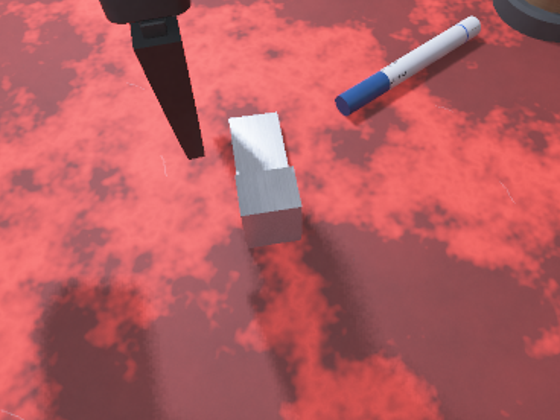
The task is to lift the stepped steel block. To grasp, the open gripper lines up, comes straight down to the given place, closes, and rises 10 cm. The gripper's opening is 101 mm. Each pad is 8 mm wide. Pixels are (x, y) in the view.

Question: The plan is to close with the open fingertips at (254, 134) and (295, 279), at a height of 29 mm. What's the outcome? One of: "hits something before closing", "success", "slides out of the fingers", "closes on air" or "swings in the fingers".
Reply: success
